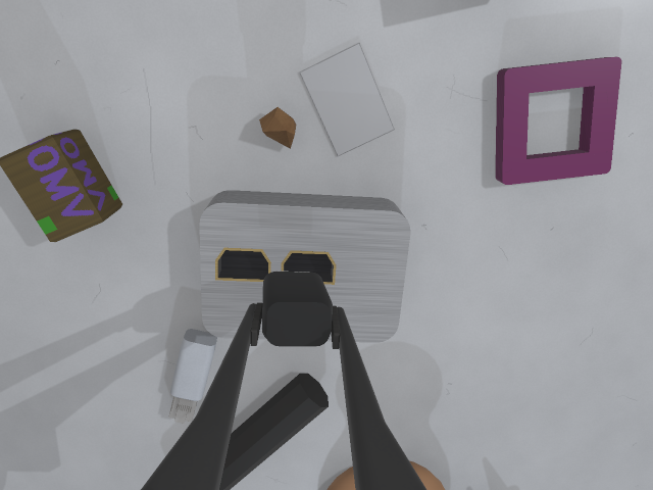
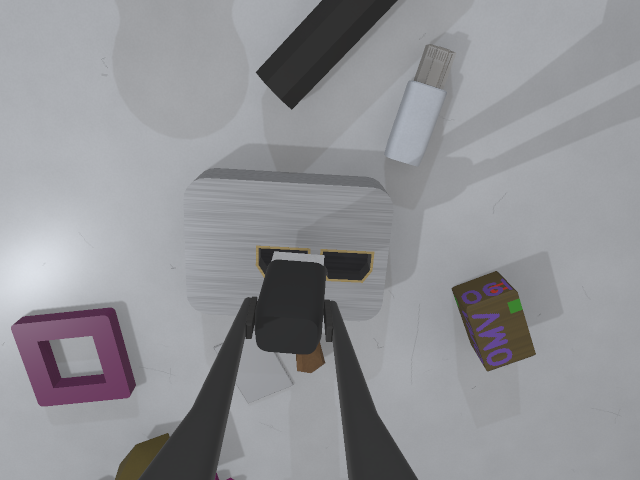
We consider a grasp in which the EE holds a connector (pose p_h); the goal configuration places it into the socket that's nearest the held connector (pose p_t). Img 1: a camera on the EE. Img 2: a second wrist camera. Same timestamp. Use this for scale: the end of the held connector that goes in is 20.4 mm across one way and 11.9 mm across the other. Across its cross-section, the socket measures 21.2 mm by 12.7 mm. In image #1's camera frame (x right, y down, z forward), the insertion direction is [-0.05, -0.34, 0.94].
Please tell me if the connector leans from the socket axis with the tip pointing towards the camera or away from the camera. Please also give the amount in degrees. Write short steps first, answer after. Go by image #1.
If it were straight, the connector would be seen about 24° from end-on
It's seen about 16° from end-on
Its back end leans 24 - 16 = 8° towards the camera, so its tip points away from the camera
Final answer: away, 8°

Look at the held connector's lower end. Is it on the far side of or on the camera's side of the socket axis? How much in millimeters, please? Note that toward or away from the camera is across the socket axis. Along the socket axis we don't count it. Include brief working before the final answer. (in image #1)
Image #1: tip at (291,285), socket at (308,267)
Image #2: tip at (298,265), socket at (282,263)
Let g be the gap along the axis, d the offset away from image #1's camera, and s the offset to the right in image #1
s ≈ -7.1 mm
In image #1 it looks 6.9 mm out along the axis: 0.38 g + 0.92 d + 0.04 s = 6.9
In image #2 it looks 0.2 mm out along the axis: 0.38 g - 0.92 d + 0.13 s = 0.2
Solving: g = 10.9 mm, d = 3.3 mm
Final answer: far side, 3.3 mm
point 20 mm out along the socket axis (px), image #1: (309,287)
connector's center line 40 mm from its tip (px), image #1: (297,319)
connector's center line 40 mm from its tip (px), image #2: (288,326)
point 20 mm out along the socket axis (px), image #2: (280,281)
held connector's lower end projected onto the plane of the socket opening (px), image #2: (299,256)
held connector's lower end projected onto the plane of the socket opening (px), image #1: (291,274)
